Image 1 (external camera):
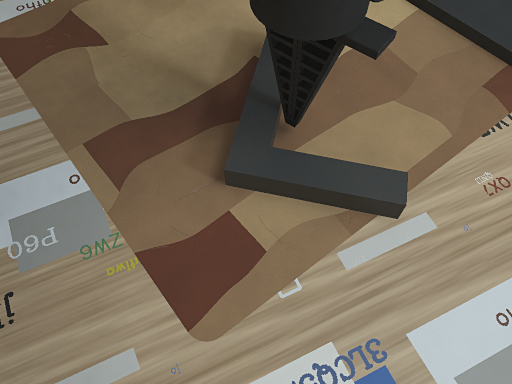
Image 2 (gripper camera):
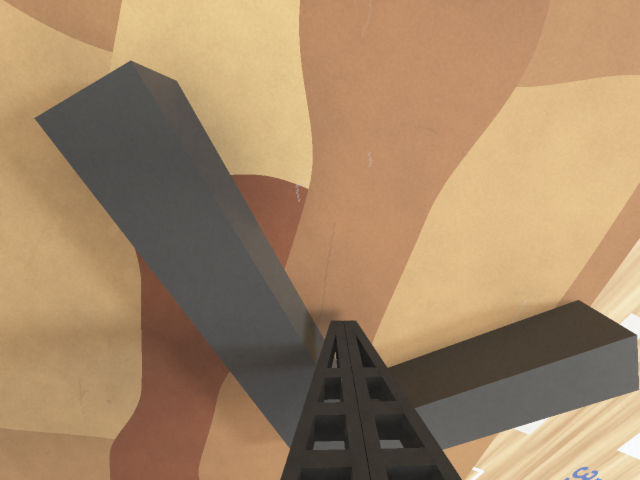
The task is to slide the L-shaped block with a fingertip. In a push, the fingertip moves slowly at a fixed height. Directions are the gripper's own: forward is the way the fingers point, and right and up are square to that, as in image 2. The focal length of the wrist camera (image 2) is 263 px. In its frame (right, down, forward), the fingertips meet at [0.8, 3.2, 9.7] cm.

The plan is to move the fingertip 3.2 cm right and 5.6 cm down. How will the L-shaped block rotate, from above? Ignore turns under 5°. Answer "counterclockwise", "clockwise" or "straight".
straight

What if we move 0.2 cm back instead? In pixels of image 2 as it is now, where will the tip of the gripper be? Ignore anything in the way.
[343, 331]
